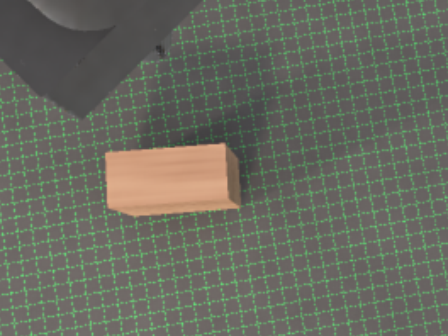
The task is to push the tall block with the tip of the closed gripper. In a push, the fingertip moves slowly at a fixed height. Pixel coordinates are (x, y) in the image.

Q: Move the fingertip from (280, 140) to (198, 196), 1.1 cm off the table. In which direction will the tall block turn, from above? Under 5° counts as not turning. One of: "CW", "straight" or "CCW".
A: CW
